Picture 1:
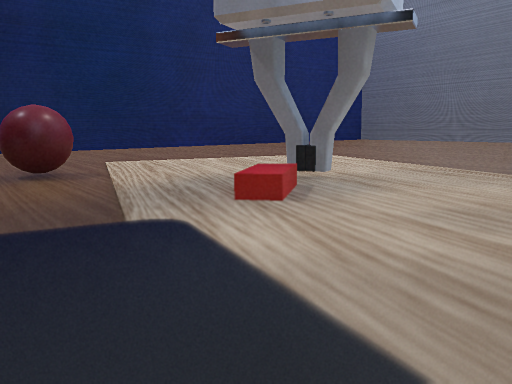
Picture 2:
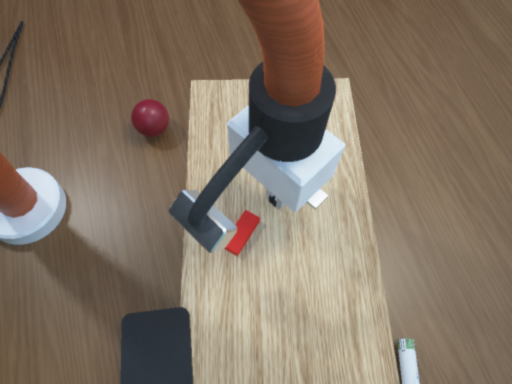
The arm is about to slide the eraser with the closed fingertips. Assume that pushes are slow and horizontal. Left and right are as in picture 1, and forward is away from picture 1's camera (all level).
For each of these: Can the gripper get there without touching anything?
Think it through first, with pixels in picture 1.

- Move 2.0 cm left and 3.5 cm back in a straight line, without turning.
Path of the gripper's tip: [309, 170] to [278, 177]
Height above the table: 0.4 cm to 0.4 cm
After 2.5 cm, a finger hits the eraser at [295, 163].
Answer: No.
